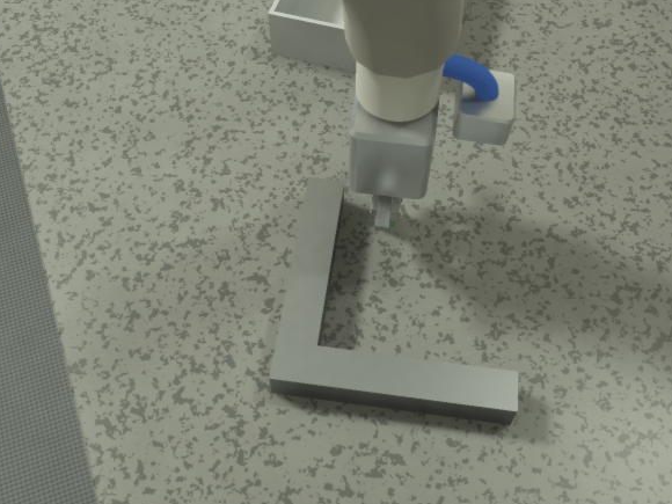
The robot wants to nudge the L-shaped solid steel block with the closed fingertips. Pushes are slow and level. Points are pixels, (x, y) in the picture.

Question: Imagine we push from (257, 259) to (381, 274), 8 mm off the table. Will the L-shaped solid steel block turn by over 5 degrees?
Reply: Yes

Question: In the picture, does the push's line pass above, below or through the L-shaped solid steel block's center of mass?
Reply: Above it
